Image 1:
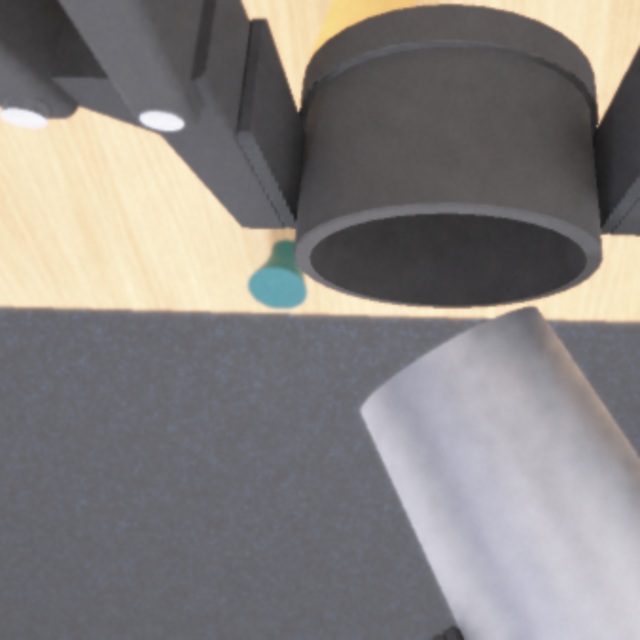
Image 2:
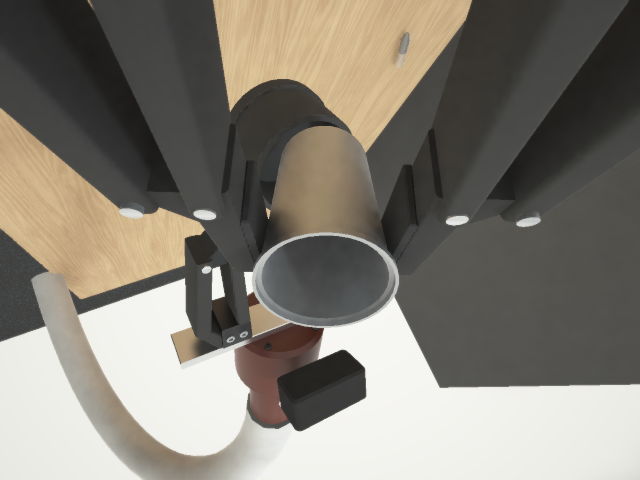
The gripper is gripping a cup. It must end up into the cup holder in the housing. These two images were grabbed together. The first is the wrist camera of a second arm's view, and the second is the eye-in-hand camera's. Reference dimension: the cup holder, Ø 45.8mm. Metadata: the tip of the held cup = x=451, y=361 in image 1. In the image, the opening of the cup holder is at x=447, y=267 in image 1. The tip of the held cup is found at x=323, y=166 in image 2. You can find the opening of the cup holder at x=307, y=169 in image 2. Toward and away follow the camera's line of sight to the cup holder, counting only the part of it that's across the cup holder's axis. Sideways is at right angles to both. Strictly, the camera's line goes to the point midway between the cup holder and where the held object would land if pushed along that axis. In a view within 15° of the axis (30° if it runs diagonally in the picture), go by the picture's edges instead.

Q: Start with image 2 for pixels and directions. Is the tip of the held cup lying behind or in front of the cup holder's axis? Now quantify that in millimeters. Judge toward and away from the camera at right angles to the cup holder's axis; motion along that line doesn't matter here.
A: 8.4 mm in front
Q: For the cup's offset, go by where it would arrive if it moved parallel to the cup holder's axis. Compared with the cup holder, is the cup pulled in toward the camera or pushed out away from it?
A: Pulled in
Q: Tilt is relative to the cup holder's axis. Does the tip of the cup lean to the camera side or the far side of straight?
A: It leans to the far side, by 21°.
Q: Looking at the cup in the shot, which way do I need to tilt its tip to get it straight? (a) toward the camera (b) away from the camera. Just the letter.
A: a
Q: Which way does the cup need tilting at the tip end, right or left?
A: Left
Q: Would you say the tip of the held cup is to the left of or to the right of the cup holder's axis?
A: right
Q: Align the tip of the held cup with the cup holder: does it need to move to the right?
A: no
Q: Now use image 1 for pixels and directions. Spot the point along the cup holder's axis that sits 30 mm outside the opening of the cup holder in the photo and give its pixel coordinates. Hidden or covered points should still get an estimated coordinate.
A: x=446, y=458
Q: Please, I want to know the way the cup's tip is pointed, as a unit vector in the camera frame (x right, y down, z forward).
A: [-0.48, -0.79, 0.38]
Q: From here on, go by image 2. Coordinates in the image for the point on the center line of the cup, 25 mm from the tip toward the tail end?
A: x=324, y=204
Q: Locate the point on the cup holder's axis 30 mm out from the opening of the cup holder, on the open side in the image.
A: x=342, y=209
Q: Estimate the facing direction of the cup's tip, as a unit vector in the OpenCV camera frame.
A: [0.00, -0.69, 0.73]
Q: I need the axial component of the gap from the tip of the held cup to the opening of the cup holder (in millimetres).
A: 13.5
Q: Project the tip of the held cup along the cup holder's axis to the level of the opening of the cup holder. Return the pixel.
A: x=307, y=149
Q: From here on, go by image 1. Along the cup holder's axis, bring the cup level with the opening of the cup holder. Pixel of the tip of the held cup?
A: x=452, y=286
